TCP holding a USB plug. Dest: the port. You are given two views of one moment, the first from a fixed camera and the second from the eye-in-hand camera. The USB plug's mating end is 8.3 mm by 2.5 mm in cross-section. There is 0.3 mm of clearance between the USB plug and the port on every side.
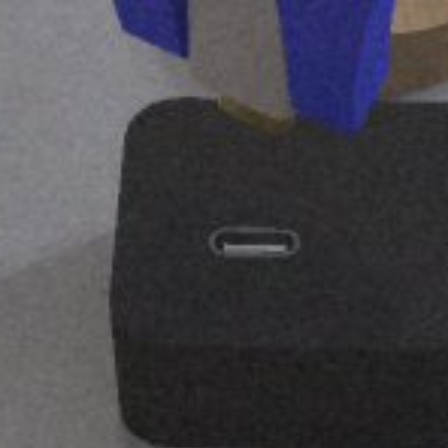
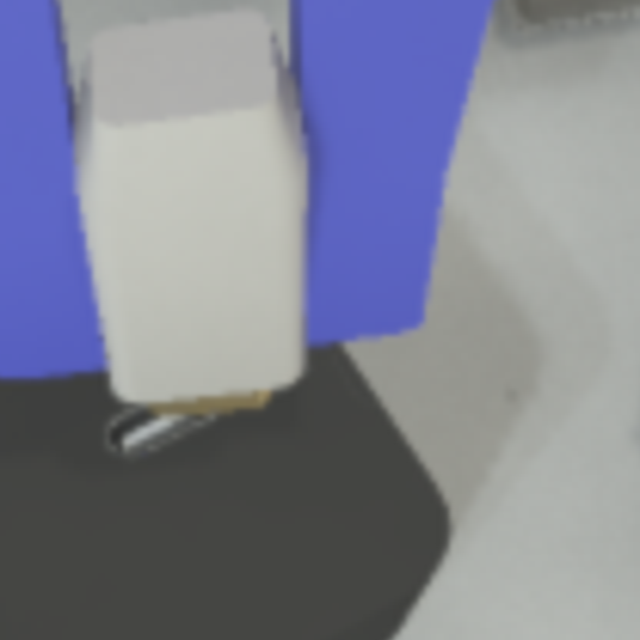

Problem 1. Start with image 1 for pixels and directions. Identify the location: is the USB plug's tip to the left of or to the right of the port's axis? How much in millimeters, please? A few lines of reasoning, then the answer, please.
Bottom at (254, 114), port at (254, 242)
Gap along the axis ≈ 14.0 mm
Pushed straight in, it lands at (257, 207)
Its miss has a component of 4.4 px right
Scale that way ≈ 9.29 px/mm
Offset = 4.4 / 9.29 = 0.5 mm
So: Right, 0.5 mm
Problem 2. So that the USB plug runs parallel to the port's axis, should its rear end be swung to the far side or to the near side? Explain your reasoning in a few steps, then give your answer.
Bottom at (254, 114)
10 mm back along its center line: (255, 56)
If it were straight, that would be at (252, 44)
The difference has a component of 11.2 px to the near side
At about 7.08 px/mm, that's 11.2 / 7.08 = 1.6 mm
Its rear end leans asin(1.6 / 10) = 9° that way, so its bottom points to the far side
So: Far side
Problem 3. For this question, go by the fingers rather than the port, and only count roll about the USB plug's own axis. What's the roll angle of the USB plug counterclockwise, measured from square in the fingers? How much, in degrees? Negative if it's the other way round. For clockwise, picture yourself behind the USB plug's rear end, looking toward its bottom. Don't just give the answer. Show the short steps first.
Across its bottom, its midline runs from (220, 98) to (289, 130)
Square in the fingers, that would run from (220, 98) to (289, 130)
So it's rolled about 0°
So: 0
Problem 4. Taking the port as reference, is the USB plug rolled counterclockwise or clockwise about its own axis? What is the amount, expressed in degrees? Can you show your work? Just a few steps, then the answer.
Across its bottom, its midline runs from (220, 98) to (289, 130)
Matched to the port, that would run from (215, 112) to (294, 116)
So it's rolled about 26° clockwise
So: Clockwise, 26 degrees
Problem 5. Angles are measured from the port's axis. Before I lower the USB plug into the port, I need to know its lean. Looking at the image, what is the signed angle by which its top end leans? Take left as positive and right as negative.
-2°
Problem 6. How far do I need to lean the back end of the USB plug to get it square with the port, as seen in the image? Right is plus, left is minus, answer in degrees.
-2°
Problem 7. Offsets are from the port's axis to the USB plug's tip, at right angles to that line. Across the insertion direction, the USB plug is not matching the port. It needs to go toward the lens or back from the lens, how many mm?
Toward the lens, 5.0 mm.
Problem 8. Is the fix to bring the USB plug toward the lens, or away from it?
Toward the lens, 5.0 mm.
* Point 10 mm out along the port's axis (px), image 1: (252, 177)
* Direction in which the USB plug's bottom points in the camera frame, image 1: [-0.01, 0.40, 0.91]
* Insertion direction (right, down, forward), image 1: [0.02, 0.54, 0.84]
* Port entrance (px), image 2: (162, 418)
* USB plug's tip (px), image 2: (208, 398)
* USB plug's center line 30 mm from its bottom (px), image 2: (185, 117)
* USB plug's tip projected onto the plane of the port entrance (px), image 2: (195, 472)
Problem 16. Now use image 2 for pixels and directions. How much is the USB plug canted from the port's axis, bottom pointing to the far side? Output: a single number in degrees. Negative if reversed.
-6
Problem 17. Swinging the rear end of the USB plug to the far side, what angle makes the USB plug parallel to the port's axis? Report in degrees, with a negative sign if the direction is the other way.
-6
